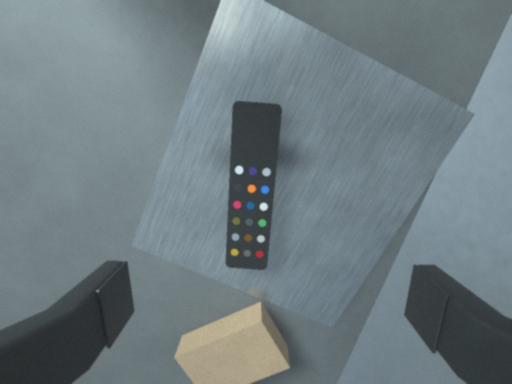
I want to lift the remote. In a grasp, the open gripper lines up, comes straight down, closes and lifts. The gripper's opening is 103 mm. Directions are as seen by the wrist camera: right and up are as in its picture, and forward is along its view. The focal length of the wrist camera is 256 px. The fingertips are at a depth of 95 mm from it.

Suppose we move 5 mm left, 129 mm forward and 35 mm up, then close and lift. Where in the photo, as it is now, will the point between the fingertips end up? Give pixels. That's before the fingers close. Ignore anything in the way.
(256, 193)

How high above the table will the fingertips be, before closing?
21 mm

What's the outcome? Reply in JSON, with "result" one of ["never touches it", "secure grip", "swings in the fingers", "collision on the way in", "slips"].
{"result": "never touches it"}

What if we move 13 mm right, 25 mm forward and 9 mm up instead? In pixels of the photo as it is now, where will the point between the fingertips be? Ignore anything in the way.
(294, 250)

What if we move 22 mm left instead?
(208, 288)

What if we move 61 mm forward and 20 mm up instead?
(263, 218)

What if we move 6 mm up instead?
(268, 271)
